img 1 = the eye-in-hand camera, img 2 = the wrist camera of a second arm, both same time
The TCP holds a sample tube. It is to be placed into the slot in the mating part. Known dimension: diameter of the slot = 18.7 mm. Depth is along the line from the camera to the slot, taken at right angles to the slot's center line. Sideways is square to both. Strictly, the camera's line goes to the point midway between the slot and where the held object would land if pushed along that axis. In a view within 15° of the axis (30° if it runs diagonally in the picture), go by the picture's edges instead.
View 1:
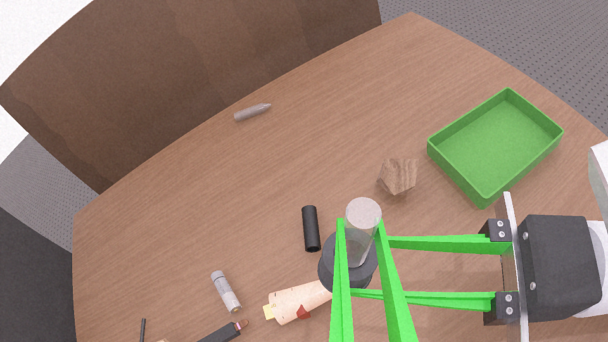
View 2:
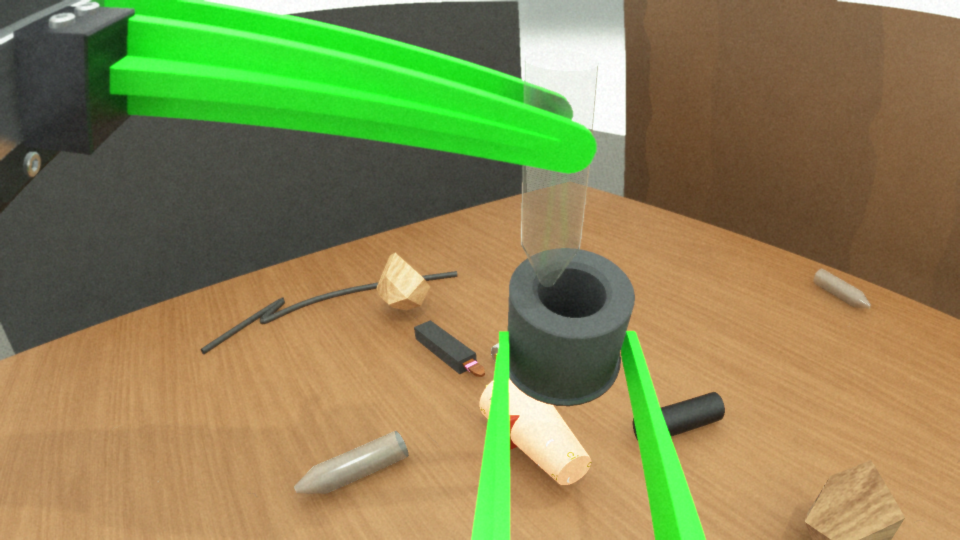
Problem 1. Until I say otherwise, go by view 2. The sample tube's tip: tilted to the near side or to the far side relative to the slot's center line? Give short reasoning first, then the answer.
If it were straight, the sample tube would be seen about 46° from end-on
It's seen about 48° from end-on
Its rear end leans 48 - 46 = 2° to the far side, so its tip points to the near side
Answer: near side

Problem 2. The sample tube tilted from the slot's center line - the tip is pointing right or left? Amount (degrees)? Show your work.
Tip at (547, 282)
50 mm back along its center line: (559, 100)
If it were straight, that would be at (563, 104)
The difference has a component of 4.6 px left
At about 4.9 px/mm, that's 4.6 / 4.9 = 0.9 mm
Its rear end leans asin(0.9 / 50) = 1° that way, so its tip points right
Answer: right, 1°
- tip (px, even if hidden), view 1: (349, 263)
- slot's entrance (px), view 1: (351, 253)
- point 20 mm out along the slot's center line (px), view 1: (356, 239)
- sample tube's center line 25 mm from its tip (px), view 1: (354, 245)
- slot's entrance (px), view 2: (572, 288)
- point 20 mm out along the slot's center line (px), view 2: (581, 228)
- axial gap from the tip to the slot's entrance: 1.8 mm
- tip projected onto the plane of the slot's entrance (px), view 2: (546, 287)
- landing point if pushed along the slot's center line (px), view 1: (349, 264)
